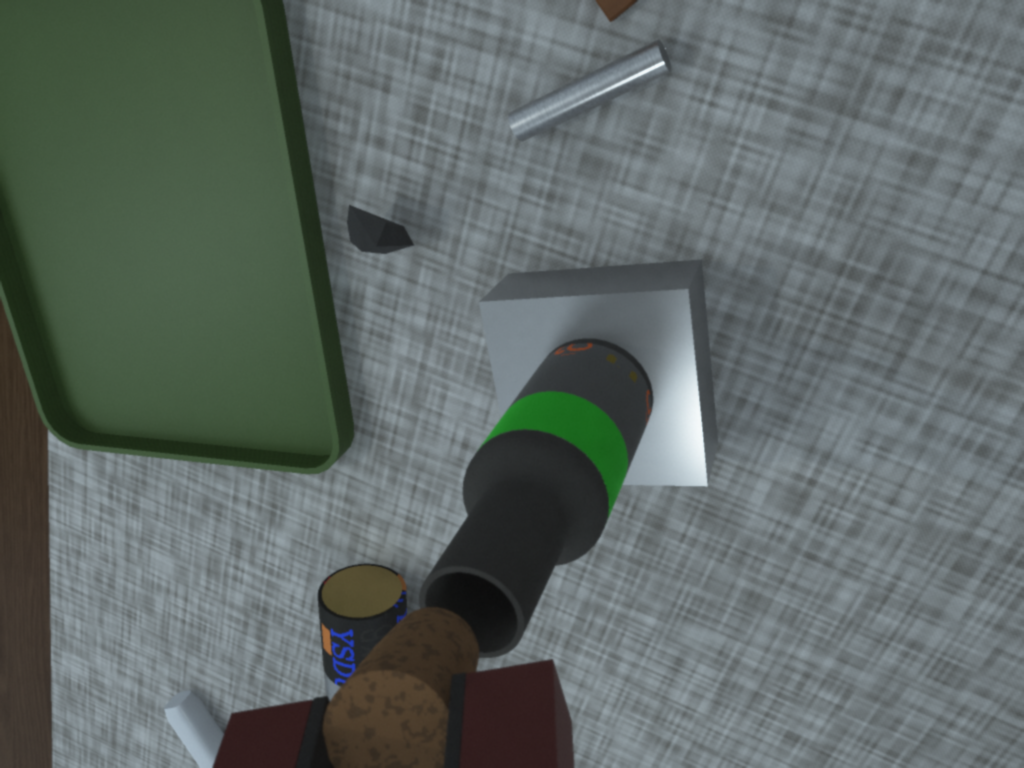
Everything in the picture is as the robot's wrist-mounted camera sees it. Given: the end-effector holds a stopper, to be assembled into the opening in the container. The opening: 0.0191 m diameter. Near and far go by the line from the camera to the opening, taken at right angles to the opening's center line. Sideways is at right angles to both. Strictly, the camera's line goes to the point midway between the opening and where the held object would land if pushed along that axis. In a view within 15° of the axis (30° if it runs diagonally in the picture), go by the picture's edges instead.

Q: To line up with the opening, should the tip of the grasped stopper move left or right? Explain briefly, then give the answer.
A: Tip at (434, 651), opening at (470, 613)
Gap along the axis ≈ 12.8 mm
Pushed straight in, it lands at (459, 607)
Its miss has a component of 12.4 px left
Scale that way ≈ 5.2 px/mm
Offset = 12.4 / 5.2 = 2.4 mm
=> Right
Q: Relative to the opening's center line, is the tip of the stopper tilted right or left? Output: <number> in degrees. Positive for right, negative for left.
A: -1
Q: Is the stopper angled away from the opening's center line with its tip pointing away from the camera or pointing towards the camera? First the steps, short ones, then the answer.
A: If it were straight, the stopper would be seen about 48° from end-on
It's seen about 25° from end-on
Its tail end leans 48 - 25 = 23° towards the camera, so its tip points away from the camera
=> Away
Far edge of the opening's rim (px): (453, 643)
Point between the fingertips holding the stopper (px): (402, 713)
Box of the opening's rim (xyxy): [425, 572, 517, 652]
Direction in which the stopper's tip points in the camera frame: [0.13, -0.10, 0.99]
